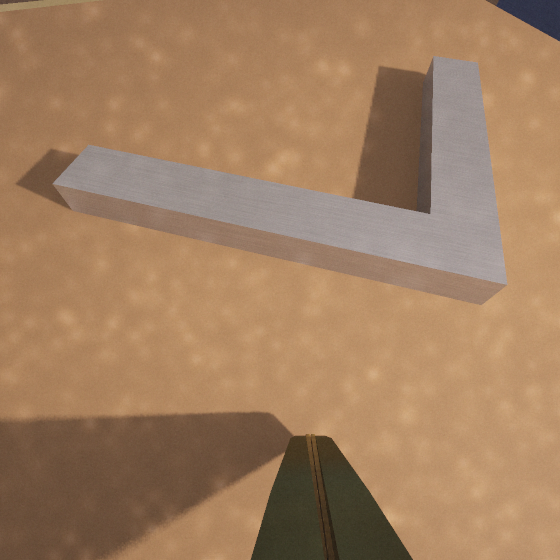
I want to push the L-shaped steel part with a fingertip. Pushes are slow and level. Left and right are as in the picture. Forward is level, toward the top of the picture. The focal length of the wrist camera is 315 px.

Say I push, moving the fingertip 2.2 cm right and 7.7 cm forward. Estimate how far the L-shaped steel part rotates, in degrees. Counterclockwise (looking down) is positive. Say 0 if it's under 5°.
0

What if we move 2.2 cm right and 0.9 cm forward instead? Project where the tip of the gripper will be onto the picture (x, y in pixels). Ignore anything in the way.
(388, 404)

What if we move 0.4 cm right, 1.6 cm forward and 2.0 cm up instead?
(333, 356)
